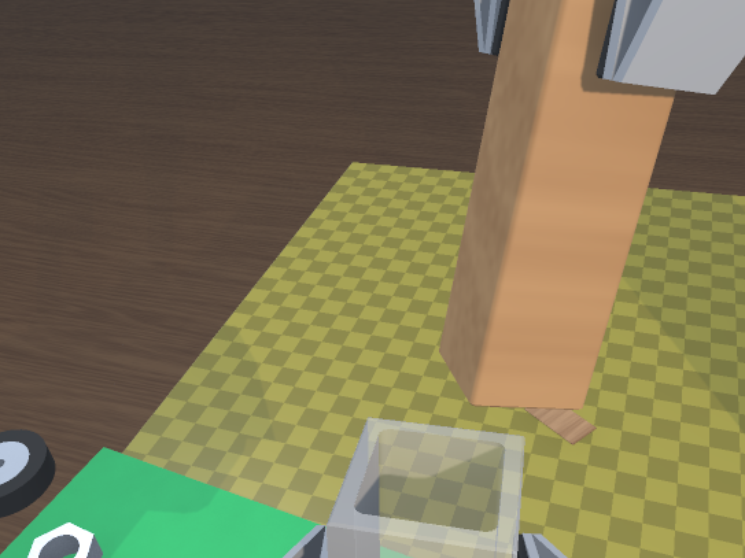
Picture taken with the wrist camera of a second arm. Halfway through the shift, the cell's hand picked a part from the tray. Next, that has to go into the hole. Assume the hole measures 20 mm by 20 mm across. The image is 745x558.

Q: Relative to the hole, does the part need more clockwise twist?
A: Yes.
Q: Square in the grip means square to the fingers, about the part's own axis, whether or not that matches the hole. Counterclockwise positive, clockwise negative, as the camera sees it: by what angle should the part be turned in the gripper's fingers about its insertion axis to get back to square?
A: 14.0°
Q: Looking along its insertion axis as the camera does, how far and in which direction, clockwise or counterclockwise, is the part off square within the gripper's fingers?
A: It's 14.0° clockwise off square in the fingers.
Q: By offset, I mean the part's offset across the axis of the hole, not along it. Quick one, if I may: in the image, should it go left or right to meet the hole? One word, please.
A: left
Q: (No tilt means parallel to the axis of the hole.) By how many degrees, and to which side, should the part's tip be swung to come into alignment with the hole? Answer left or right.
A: 8.3 degrees, right
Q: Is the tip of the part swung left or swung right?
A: It's swung left.
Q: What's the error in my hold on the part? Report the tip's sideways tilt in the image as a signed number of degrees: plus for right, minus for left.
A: -8.3°
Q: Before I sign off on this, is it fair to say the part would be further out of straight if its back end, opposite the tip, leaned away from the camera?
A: Yes
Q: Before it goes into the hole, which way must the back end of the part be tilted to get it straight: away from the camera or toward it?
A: The back end must be tilted 6.4° toward the camera.
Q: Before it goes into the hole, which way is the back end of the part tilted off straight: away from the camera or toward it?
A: The back end is tilted 6.4° away from the camera.
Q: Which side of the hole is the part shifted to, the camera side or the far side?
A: The far side, 16.1 mm.
